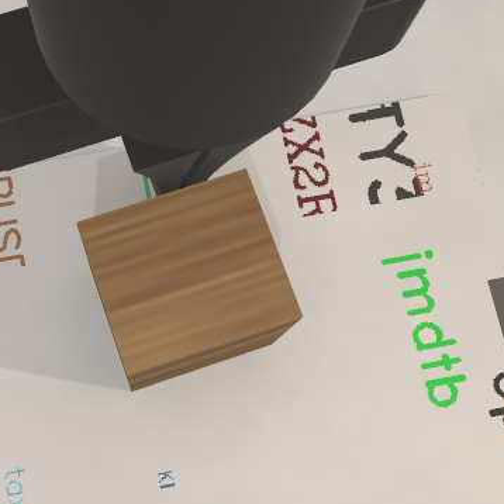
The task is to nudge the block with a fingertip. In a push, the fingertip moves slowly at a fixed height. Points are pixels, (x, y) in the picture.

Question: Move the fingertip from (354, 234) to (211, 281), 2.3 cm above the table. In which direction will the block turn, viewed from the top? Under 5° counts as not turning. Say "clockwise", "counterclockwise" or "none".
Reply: none
